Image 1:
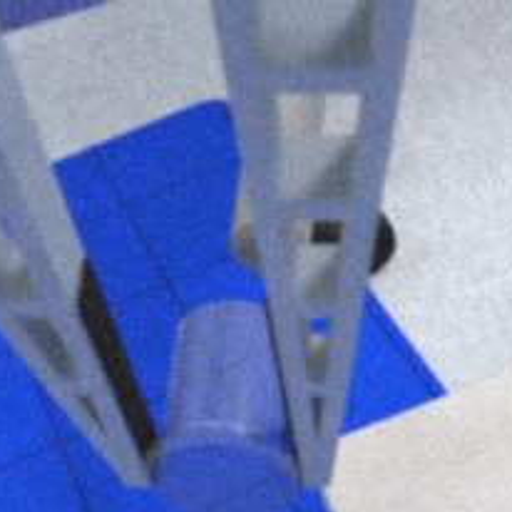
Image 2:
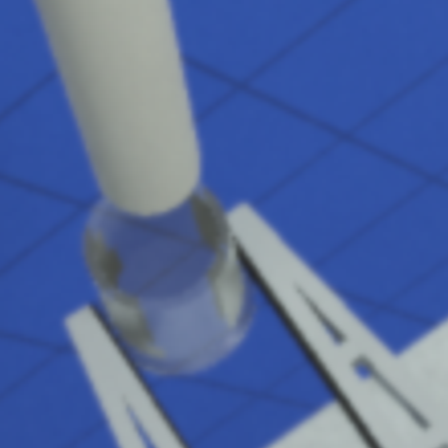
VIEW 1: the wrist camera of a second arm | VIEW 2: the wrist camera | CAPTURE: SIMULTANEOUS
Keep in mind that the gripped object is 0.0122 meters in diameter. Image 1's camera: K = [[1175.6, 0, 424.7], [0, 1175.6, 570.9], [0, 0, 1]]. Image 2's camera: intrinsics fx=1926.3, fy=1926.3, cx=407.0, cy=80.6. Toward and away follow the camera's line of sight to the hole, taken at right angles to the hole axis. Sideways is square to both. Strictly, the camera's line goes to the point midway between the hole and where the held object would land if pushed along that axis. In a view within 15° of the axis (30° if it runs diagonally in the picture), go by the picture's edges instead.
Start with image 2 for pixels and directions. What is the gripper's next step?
Move the gripped object 1.9 mm left and 1.7 mm to the near side. Then guide it straight in.
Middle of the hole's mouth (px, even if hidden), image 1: (241, 344)
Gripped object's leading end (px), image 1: (268, 256)
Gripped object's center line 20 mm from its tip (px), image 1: (280, 165)
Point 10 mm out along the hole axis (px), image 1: (247, 293)
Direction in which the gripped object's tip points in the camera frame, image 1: [-0.04, 0.87, -0.48]
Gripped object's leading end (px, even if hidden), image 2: (149, 170)
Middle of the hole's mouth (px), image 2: (156, 240)
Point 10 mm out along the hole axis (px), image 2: (147, 213)
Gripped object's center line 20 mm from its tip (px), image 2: (130, 102)
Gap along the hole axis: 18.6 mm
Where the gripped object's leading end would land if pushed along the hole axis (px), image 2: (166, 223)
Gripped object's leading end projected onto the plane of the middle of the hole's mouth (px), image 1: (257, 350)
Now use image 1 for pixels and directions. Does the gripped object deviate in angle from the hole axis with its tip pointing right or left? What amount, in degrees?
1° left
